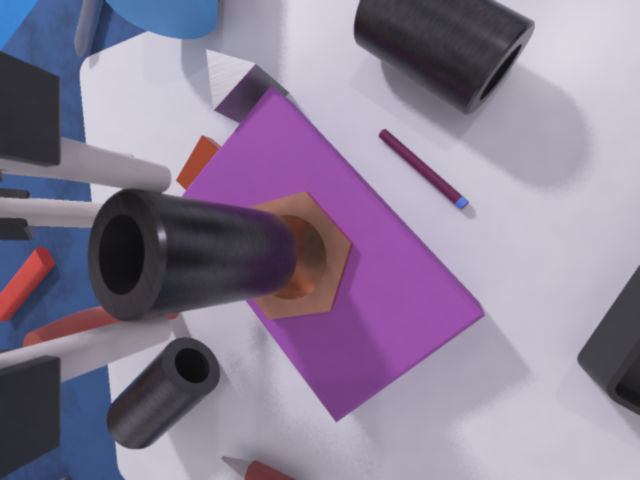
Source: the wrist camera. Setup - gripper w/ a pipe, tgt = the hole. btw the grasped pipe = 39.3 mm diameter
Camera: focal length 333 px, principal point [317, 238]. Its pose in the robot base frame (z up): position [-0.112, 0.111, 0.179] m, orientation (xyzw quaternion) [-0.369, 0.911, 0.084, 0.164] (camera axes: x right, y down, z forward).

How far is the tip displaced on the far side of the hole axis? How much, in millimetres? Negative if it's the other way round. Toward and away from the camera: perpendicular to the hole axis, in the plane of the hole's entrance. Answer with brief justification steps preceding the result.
Tip at [261, 253], hole at [286, 257]
Gap along the axis ≈ 13.5 mm
Pushed straight in, it lands at [275, 251]
Its miss has a component of 9.5 px to the far side
Scale that way ≈ 1.81 px/mm
Offset = 9.5 / 1.81 = 5.2 mm
Answer: 5.2
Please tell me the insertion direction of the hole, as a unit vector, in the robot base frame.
[0.00, 0.00, -1.00]
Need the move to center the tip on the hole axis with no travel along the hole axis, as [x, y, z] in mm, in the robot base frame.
[-6.1, -2.1, 0.0]
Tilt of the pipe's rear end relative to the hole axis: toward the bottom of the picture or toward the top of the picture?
Up
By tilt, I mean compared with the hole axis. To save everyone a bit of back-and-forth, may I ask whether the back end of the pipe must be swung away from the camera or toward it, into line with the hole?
Toward
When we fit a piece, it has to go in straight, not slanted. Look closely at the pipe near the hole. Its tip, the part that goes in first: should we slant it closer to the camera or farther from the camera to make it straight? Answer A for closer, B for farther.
B
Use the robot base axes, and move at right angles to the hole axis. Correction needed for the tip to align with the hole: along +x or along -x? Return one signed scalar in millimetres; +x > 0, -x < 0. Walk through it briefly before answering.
Move toward the bottom of the picture ≈ 3.6 mm, along [-0.81, 0.59, 0.00]
Move to the far side ≈ -5.3 mm, along [0.59, 0.81, 0.00]
x: 3.6 × -0.81 + -5.3 × 0.59 = -6.0 mm
Answer: -6.0
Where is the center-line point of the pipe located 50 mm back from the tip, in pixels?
[163, 254]
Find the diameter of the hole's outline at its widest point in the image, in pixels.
85 px
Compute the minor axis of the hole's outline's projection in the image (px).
76 px
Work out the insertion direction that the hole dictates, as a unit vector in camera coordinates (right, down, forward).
[0.36, -0.03, 0.93]
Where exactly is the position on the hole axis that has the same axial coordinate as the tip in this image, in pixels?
[273, 259]
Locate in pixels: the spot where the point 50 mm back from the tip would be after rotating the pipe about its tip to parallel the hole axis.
[180, 265]
